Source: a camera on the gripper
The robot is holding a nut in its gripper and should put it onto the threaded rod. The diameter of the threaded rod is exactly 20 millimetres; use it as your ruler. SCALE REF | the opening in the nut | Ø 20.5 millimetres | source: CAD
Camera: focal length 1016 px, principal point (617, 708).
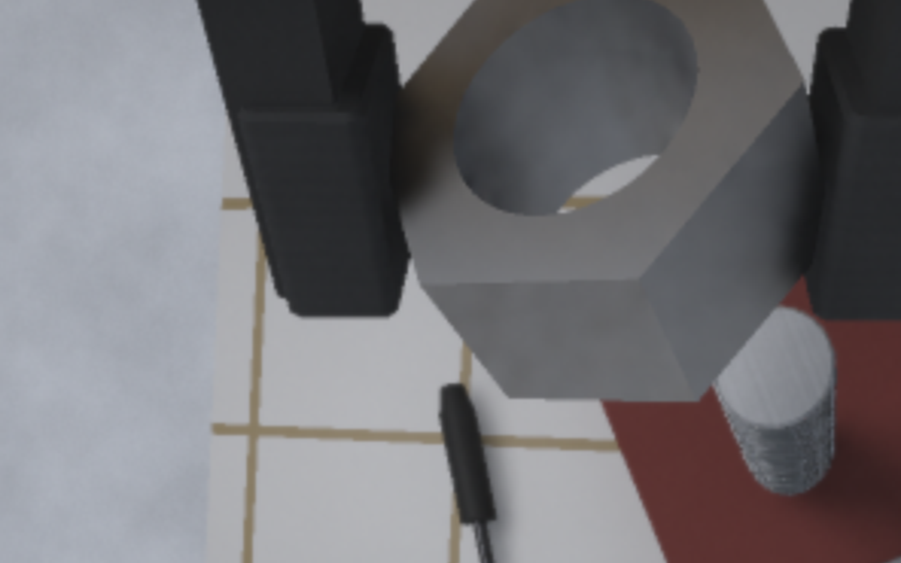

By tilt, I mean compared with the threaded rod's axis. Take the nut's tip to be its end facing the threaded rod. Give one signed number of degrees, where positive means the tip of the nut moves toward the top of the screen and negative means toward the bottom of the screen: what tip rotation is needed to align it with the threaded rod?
18

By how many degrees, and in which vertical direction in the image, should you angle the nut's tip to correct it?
18° up

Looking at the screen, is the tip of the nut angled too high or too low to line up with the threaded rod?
Too low

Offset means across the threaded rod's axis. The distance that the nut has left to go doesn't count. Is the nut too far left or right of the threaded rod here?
left

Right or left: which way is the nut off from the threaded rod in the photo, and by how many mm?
Left, 9.0 mm

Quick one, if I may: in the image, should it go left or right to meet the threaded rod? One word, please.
right

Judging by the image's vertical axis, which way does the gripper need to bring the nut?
Up

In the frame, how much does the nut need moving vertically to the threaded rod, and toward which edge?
7.1 mm, toward the top edge

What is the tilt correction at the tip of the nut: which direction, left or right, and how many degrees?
Left, 8°
